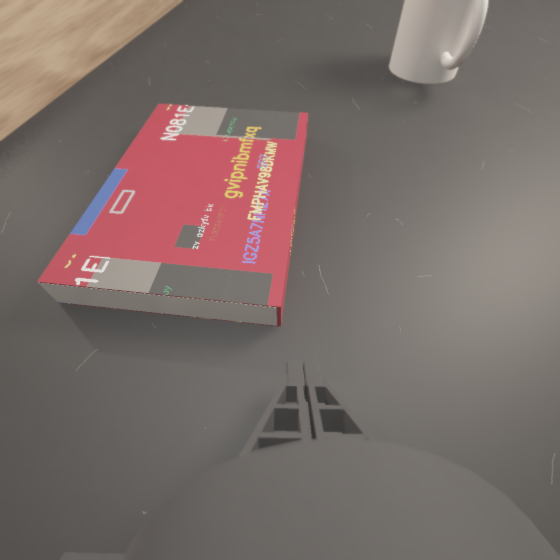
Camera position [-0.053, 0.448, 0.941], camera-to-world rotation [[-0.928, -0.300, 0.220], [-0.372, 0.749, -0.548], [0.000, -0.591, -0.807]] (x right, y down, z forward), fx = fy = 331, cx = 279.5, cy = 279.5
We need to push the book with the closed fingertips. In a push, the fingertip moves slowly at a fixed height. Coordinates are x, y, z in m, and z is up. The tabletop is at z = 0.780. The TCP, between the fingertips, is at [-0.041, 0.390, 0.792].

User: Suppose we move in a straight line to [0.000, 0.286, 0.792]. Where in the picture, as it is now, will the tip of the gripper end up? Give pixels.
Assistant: [296, 206]

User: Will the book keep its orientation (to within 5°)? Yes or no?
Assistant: Yes
